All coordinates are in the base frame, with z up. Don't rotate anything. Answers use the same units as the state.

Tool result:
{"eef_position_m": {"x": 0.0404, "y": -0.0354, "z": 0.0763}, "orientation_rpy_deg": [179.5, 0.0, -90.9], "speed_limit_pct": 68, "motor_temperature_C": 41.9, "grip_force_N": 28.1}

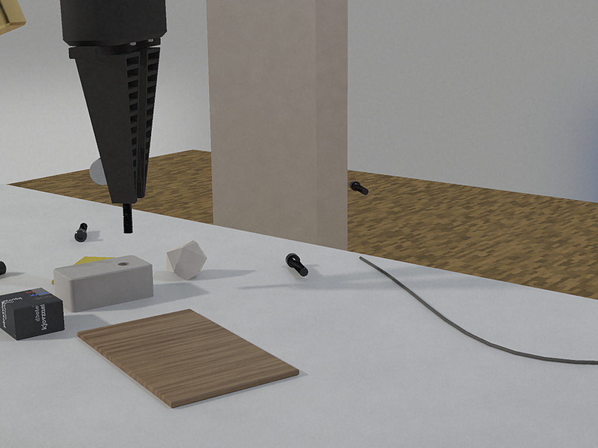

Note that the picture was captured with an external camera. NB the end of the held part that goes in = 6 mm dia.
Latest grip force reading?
28.1 N

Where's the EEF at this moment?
{"x": 0.0404, "y": -0.0354, "z": 0.0763}

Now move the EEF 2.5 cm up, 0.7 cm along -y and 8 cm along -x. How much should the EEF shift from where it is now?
{"x": -0.0800, "y": -0.0070, "z": 0.0250}
